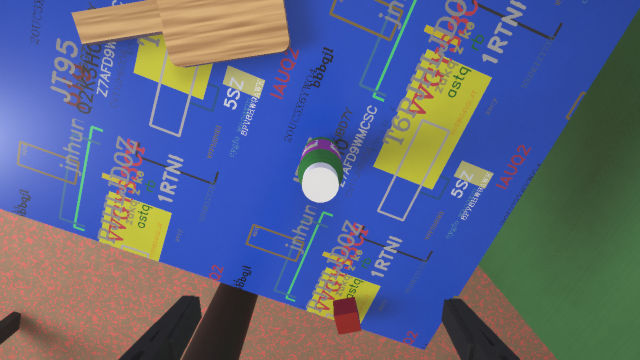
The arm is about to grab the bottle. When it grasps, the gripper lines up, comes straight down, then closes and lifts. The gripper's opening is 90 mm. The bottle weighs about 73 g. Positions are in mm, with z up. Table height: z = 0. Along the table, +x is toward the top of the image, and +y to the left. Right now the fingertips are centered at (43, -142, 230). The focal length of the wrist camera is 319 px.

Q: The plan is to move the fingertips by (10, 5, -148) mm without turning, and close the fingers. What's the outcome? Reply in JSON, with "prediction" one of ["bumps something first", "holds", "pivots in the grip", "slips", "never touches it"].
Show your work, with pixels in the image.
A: Open fingertips: (260, 171) and (372, 172)
Their height above the table: 82 mm
Way in: clear.
The fingers overlap it by 19 mm from their tips.
Width at the pads: 28 mm
Once gripped, the pads press on it about 15° from head-on.
Weight: about 73 g
Center of mass: (320, 166), 5 mm horizontally from the middle of where it's gripped
The pads can hold that.
Answer: {"prediction": "holds"}

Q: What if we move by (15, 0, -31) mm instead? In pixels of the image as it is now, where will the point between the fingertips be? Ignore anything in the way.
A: (321, 232)

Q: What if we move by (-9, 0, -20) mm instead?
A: (321, 293)
